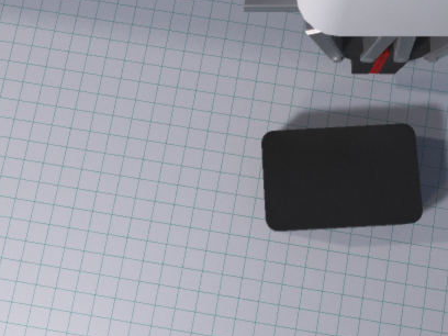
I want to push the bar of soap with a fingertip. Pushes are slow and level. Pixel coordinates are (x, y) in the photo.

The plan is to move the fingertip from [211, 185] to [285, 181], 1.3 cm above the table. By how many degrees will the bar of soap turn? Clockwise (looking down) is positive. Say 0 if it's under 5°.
0
